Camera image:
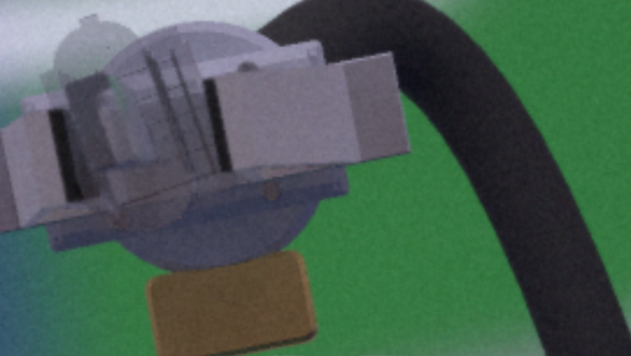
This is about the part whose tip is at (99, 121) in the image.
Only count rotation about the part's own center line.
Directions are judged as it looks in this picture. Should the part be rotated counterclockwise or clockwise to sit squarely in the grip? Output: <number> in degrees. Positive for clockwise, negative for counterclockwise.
8
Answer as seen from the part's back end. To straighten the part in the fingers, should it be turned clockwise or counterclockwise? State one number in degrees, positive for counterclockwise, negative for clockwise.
8
